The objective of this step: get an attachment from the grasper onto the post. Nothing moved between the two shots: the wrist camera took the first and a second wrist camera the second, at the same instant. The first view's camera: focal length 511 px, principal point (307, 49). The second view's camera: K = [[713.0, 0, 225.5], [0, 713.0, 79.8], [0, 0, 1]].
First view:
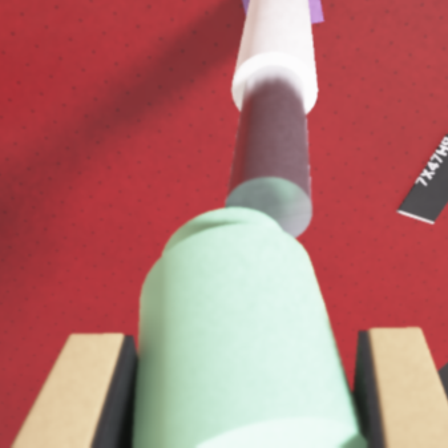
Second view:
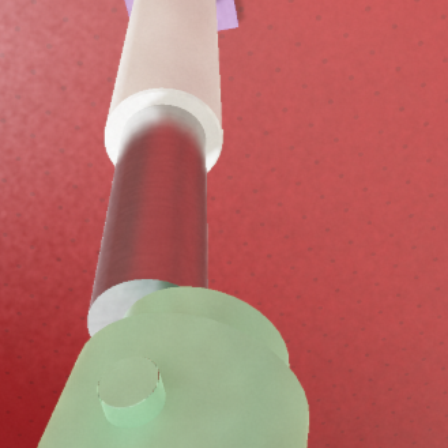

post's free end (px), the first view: (268, 212)
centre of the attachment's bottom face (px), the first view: (224, 255)
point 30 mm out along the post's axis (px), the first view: (261, 344)
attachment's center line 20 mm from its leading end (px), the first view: (237, 347)
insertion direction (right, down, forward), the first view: [-0.03, -0.42, 0.91]
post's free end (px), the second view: (148, 324)
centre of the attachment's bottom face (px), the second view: (202, 350)
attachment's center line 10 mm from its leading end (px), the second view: (186, 411)
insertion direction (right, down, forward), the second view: [-0.03, -0.47, 0.88]
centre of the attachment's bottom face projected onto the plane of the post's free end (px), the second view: (202, 307)
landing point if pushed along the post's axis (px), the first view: (229, 225)

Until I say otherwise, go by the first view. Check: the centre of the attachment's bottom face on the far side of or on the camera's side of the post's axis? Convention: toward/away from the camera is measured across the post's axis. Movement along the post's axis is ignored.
far side

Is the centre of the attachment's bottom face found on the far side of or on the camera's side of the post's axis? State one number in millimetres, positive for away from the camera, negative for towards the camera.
4.5

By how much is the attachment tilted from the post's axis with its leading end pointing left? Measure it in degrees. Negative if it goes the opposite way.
12

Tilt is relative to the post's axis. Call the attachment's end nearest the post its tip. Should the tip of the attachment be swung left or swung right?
It should be swung right.

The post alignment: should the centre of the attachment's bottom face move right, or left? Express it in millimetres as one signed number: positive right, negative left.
8.0
